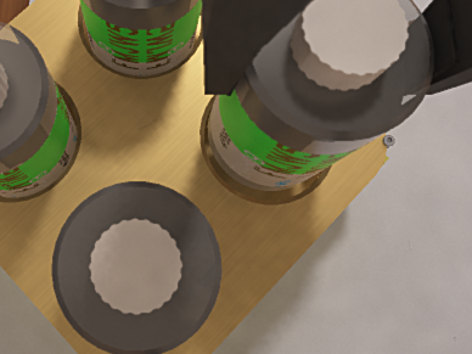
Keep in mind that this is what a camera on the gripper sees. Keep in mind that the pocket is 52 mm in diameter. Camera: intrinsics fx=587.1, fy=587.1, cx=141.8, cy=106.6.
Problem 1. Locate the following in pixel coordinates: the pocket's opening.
(267, 136)
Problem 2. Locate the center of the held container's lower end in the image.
(266, 132)
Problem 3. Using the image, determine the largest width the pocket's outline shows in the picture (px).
129 px
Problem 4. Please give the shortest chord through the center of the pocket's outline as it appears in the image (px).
120 px
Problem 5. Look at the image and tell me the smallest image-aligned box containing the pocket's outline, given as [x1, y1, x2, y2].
[205, 76, 331, 199]
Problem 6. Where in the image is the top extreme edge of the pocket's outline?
(264, 76)
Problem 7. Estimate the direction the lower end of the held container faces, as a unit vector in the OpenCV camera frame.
[0.02, 0.27, 0.96]
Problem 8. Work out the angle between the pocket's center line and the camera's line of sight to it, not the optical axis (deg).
17 degrees
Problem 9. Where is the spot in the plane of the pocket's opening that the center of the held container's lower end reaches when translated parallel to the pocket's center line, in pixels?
(266, 132)
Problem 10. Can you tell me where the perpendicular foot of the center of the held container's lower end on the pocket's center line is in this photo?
(268, 136)
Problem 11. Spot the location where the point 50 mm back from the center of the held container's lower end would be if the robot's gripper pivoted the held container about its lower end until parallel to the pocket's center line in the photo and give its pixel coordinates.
(296, 97)
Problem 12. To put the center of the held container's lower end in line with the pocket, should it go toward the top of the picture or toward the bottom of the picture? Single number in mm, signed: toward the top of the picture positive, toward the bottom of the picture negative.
-1.6
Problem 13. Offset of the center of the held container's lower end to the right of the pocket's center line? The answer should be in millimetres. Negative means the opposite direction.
-0.5
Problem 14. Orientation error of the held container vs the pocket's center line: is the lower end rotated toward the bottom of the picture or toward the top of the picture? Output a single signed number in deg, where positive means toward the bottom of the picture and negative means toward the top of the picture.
0
